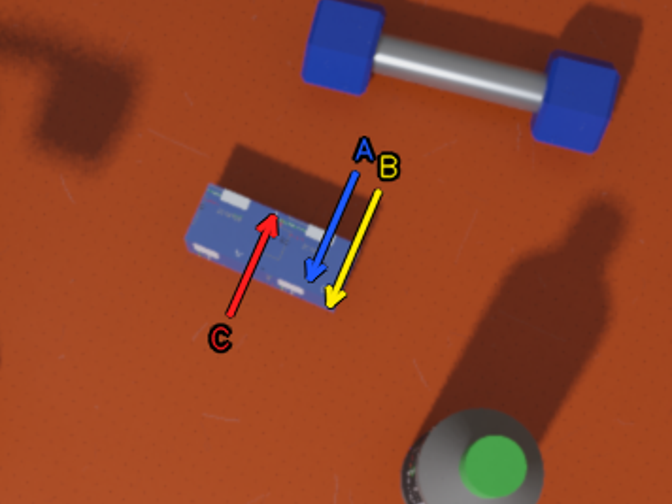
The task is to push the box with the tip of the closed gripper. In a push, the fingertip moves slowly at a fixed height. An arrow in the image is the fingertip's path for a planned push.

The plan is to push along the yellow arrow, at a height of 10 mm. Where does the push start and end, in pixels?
From (378, 192) to (330, 304)

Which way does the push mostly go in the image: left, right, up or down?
down

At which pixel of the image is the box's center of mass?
(272, 248)

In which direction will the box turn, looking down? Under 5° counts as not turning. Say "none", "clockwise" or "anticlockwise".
clockwise
